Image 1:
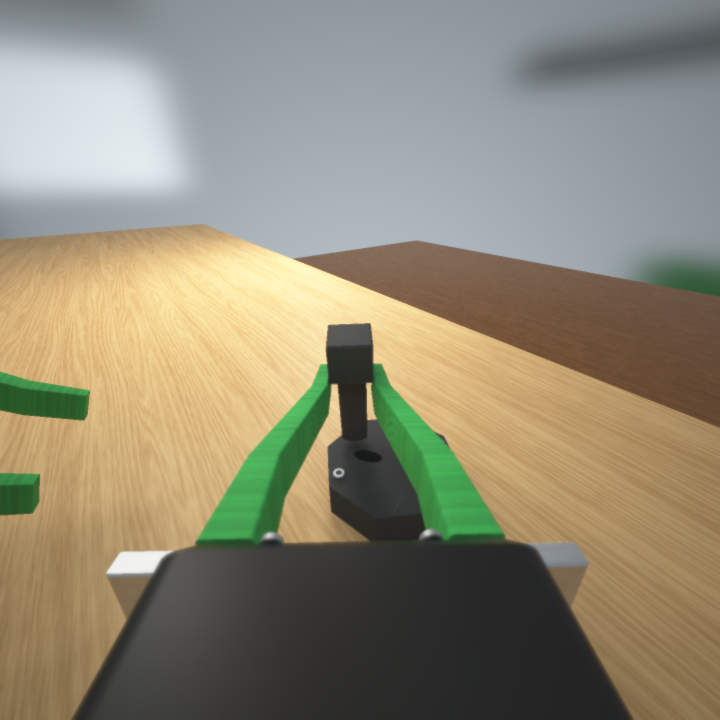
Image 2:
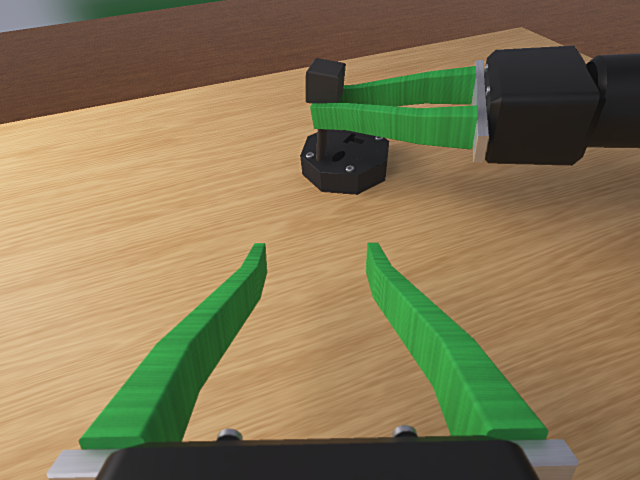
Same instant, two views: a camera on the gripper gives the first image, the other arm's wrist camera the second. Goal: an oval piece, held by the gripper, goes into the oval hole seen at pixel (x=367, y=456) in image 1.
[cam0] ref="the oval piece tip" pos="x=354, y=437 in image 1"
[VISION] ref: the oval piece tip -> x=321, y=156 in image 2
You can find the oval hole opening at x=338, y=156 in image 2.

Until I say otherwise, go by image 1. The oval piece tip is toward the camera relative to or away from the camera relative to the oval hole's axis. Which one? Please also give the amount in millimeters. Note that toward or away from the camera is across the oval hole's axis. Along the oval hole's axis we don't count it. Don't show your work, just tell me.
Away, 12.9 mm
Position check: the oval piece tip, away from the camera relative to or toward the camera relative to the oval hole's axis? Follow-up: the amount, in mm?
Away, 12.9 mm
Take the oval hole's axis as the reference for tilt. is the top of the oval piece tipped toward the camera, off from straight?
yes
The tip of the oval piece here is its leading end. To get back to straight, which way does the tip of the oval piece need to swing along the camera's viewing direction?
Toward the camera
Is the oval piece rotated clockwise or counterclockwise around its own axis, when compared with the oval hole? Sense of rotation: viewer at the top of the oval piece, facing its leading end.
Counterclockwise
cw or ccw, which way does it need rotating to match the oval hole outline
cw
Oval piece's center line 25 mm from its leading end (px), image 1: x=353, y=407
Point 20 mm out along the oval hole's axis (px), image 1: x=368, y=429
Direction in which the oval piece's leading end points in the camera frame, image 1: [0.03, 0.81, 0.58]
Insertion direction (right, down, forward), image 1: [0.01, 0.87, 0.49]
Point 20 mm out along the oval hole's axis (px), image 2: x=338, y=135
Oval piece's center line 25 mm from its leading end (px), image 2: x=322, y=130
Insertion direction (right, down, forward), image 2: [0.05, 0.68, 0.73]
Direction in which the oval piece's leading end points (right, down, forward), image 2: [-0.06, 0.64, 0.76]
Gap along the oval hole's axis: 3.1 mm
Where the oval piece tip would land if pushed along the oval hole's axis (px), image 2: x=321, y=159
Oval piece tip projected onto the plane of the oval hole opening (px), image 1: x=354, y=440
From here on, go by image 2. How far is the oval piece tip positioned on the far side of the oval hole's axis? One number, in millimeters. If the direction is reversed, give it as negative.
-3.5
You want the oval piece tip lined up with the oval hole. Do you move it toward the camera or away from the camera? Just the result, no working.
Away
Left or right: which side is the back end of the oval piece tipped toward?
Right
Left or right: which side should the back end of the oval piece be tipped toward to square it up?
Left
